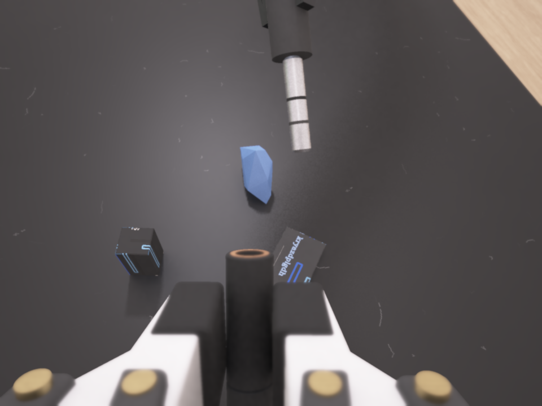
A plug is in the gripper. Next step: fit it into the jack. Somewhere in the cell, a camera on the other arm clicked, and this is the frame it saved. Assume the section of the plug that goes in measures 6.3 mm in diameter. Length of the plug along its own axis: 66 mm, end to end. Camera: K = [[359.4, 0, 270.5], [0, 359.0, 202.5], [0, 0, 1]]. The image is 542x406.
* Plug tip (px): (301, 152)
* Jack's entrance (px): (249, 253)
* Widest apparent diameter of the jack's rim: 29 px
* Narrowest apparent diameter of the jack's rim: 6 px
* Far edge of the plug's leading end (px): (301, 152)
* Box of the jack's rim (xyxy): [235, 250, 264, 256]
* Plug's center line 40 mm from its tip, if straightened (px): (302, 27)
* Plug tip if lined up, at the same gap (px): (249, 141)
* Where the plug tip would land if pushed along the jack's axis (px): (301, 233)

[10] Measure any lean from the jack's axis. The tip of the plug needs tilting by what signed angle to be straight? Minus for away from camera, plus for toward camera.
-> +4°

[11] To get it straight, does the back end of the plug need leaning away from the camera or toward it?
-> Away from the camera

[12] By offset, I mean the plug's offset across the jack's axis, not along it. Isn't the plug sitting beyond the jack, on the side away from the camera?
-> Yes

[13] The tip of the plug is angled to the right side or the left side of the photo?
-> It is angled to the right side.

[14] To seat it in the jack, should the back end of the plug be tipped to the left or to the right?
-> right
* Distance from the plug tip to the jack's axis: 36 mm
